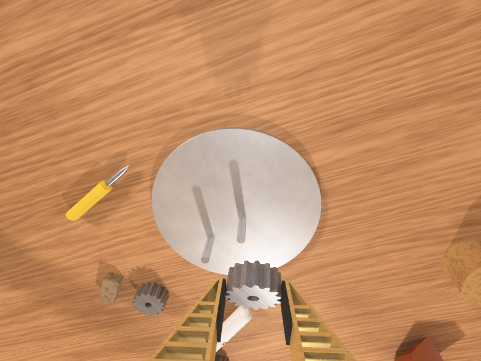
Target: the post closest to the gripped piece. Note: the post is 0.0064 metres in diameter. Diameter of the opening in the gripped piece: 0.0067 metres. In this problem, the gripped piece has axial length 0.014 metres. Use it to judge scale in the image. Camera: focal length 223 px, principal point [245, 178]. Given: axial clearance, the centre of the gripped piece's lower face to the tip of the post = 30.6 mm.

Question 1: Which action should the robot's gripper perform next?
Tilt the gripped piece's back end 3° right and 16° towards the camera, pivoting on its leading end. Move the gripped piece 9.2 mm left and 0.6 mm towards the camera. Then guide it straight on.
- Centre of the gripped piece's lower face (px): [254, 274]
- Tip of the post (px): [241, 239]
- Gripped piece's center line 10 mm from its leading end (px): [253, 291]
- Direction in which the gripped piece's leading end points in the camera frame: [0.07, -0.64, 0.76]
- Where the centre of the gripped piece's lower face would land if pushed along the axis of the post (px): [253, 240]
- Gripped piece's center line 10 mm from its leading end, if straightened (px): [254, 288]
